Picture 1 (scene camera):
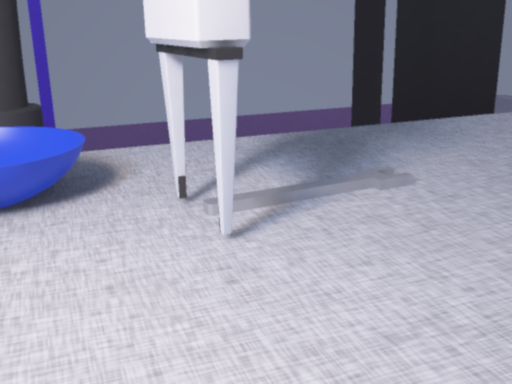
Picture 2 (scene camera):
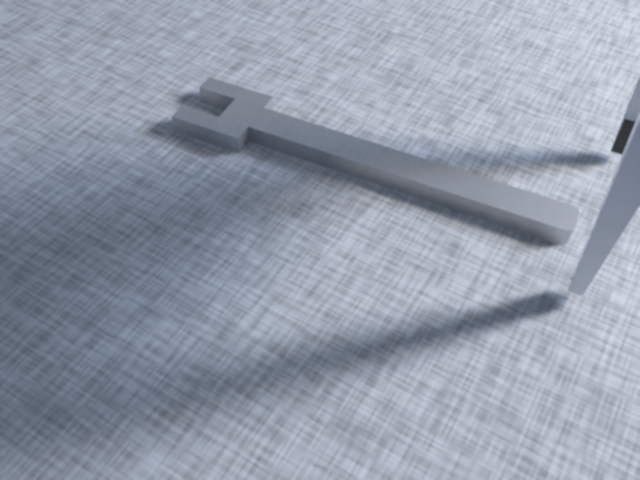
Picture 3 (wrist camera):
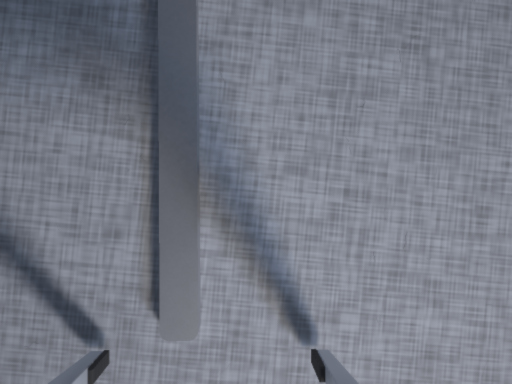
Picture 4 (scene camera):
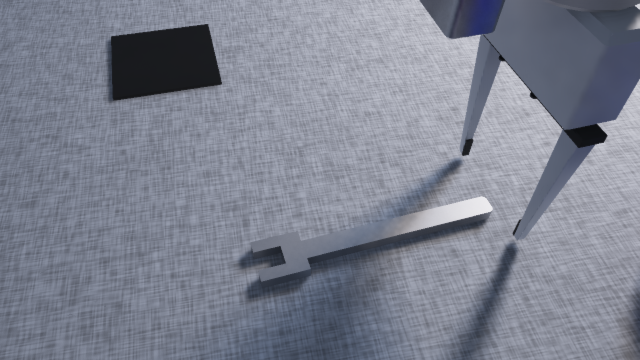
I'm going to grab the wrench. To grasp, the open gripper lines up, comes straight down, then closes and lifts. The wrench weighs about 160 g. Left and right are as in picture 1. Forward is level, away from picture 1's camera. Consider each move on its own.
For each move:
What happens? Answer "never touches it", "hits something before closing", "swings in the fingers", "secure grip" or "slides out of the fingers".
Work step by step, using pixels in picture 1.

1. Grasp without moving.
Open fingertips: [183, 198] and [223, 231]
Their height above the table: 5 mm
Way in: clear.
Between the pads: nothing. They close 4 mm to the side of it.
Answer: never touches it

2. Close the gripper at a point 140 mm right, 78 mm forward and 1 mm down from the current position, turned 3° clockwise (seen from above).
Open fingertips: [365, 168] and [423, 191]
Their height above the table: 3 mm
Way in: clear.
The fingers overlap it by 5 mm from their tips.
Width at the pads: 29 mm
Once gripped, the pads press on it head-on.
Weight: about 160 g
Center of mass: [319, 188], 64 mm horizontally from the middle of where it's gripped
The pads can hold that.
Answer: secure grip
